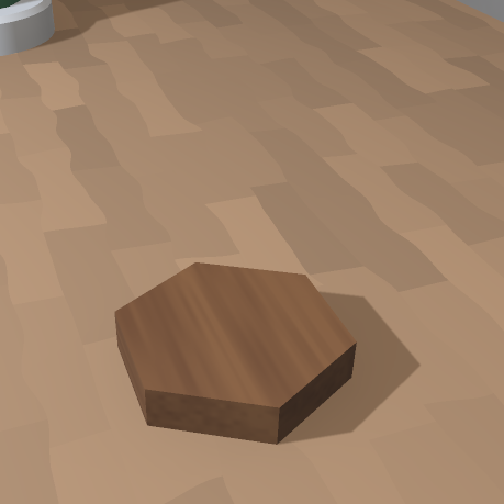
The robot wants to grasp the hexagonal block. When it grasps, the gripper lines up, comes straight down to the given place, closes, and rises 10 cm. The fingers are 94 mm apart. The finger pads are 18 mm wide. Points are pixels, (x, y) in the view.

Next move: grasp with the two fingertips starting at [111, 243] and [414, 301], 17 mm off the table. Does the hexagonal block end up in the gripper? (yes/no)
no
